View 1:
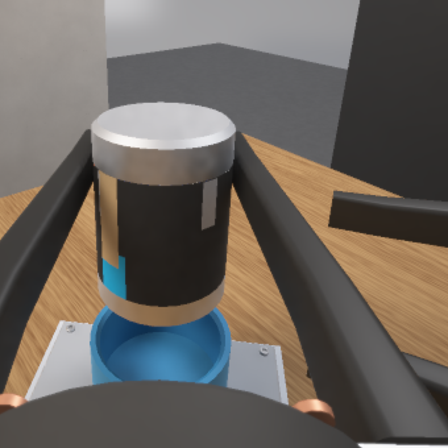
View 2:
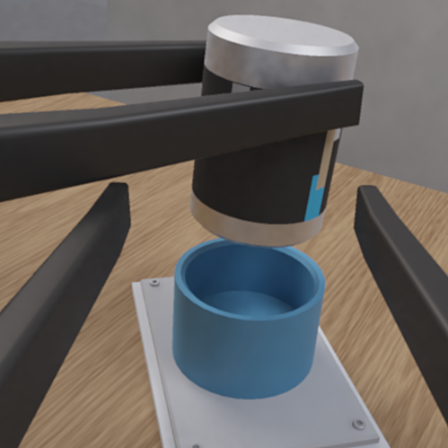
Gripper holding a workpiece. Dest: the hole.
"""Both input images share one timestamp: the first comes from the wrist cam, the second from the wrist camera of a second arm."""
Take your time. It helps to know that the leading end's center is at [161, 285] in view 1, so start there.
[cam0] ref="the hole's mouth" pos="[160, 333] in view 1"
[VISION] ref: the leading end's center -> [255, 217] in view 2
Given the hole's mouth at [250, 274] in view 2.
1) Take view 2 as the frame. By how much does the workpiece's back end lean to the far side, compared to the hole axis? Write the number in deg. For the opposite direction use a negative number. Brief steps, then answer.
If it were straight, the workpiece would be seen about 62° from end-on
It's seen about 64° from end-on
Its back end leans 64 - 62 = 2° to the far side, so its leading end points to the near side
Answer: 2
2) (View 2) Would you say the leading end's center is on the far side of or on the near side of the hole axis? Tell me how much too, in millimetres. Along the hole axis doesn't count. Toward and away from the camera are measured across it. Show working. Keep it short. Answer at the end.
View 2: leading end at [255, 217], hole at [250, 274]
View 1: leading end at [161, 285], hole at [160, 333]
Let g be the gap along the axis, d the offset away from view 2's camera, and s the offset to the right in view 2
s ≈ -0.1 mm
In view 2 it looks 19.7 mm out along the axis: 0.84 g + 0.54 d = 19.7
In view 1 it looks 0.0 mm across the axis (right is positive): -0.9 d + 0.44 s = 0.0
Solving: g = 23.5 mm, d = 0.0 mm
Answer: 0.0 mm
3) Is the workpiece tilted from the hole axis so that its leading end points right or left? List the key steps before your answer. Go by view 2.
Leading end at [255, 217]
50 mm back along its center line: [277, 76]
If it were straight, that would be at [269, 76]
The difference has a component of 8.1 px right
At about 3.19 px/mm, that's 8.1 / 3.19 = 2.5 mm
Its back end leans asin(2.5 / 50) = 3° that way, so its leading end points left
Answer: Left
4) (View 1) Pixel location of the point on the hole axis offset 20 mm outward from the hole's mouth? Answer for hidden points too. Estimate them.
[161, 292]
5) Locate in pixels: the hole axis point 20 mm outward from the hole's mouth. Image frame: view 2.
[254, 226]
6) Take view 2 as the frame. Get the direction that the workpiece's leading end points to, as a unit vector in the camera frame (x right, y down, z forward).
[-0.12, 0.89, 0.43]
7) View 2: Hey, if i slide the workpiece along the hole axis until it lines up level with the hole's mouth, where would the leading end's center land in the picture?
[249, 274]
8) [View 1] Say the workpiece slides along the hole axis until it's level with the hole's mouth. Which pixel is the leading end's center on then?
[160, 333]
